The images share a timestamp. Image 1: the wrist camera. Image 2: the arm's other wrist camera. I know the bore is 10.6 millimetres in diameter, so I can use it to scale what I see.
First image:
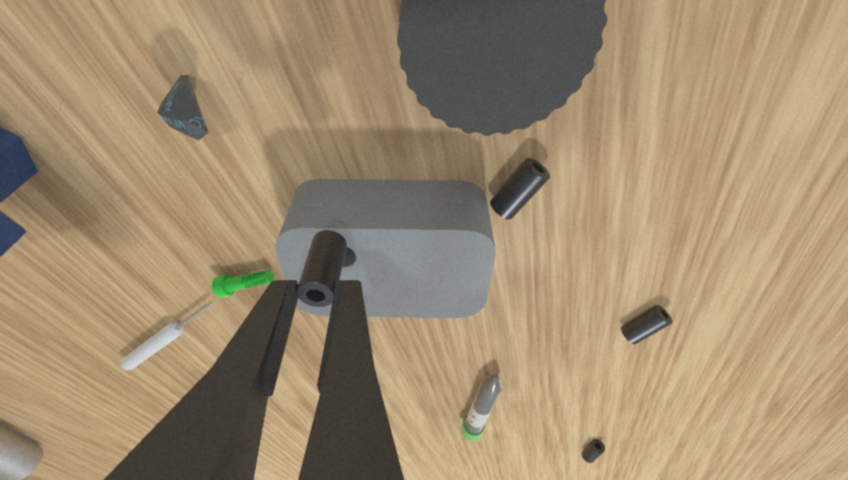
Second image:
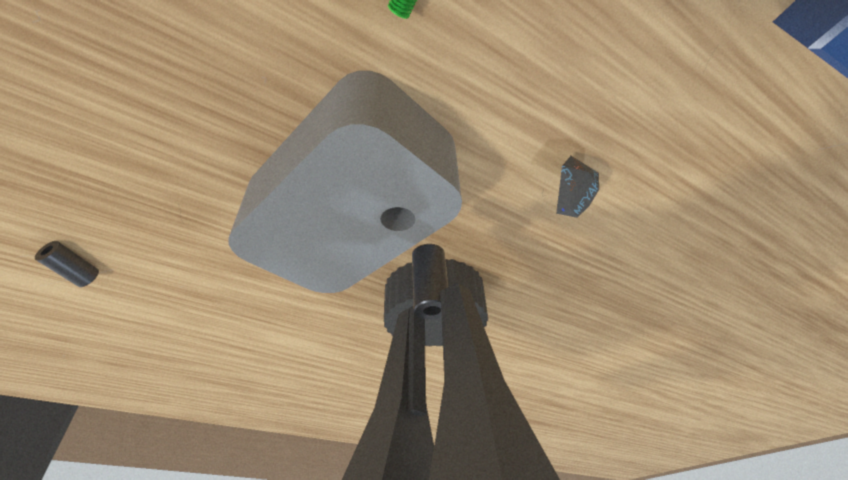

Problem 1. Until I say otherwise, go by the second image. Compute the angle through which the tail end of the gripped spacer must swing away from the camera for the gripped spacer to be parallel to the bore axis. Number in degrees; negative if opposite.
0

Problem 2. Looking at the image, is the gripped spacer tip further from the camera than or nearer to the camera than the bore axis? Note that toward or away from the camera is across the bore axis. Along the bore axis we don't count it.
Further
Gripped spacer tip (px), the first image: (329, 243)
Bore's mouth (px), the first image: (340, 256)
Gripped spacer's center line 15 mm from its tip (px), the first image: (319, 281)
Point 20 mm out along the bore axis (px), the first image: (329, 305)
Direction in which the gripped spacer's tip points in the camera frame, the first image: [0.03, -0.68, 0.74]
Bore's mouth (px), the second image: (397, 219)
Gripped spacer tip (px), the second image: (428, 254)
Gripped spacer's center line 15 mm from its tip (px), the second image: (431, 295)
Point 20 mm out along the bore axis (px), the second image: (396, 273)
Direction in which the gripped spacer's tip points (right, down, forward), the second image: [-0.04, -0.76, 0.65]
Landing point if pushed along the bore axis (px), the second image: (427, 237)
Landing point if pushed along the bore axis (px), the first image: (333, 227)
